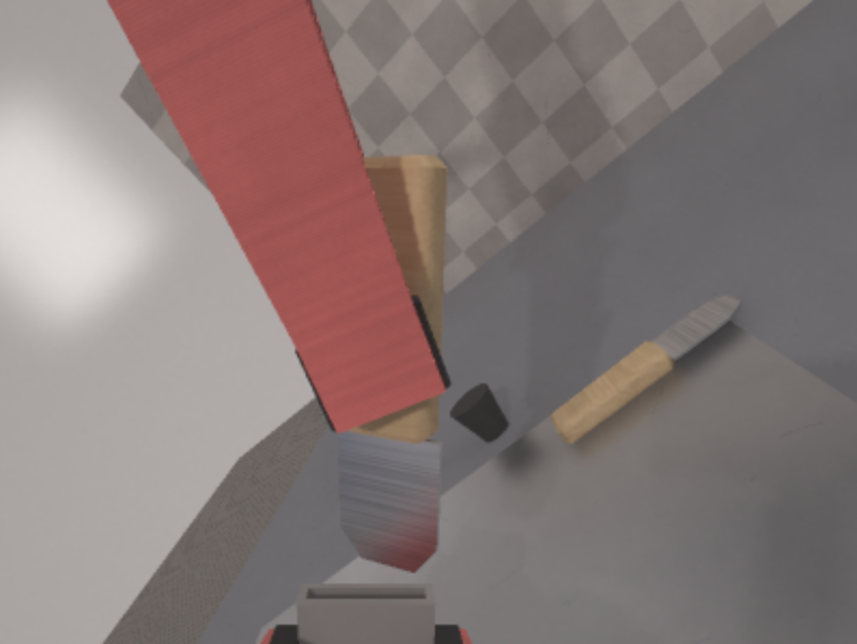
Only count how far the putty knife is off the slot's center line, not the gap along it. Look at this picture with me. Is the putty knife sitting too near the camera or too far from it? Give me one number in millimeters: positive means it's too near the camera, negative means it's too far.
+2.3 mm
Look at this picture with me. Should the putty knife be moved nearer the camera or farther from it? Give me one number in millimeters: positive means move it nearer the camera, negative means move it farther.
-2.3 mm
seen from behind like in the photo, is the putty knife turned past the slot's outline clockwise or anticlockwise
clockwise
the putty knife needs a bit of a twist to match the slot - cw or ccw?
ccw
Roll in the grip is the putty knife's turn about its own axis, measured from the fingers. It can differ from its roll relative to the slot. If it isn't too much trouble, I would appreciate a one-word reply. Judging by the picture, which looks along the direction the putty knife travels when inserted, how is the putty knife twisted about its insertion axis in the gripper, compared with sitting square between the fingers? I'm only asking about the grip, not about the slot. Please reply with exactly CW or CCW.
CW
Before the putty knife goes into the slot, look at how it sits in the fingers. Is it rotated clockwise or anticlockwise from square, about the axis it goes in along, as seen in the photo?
It's rotated clockwise from square.
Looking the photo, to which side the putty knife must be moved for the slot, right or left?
Left
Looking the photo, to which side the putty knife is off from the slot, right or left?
Right
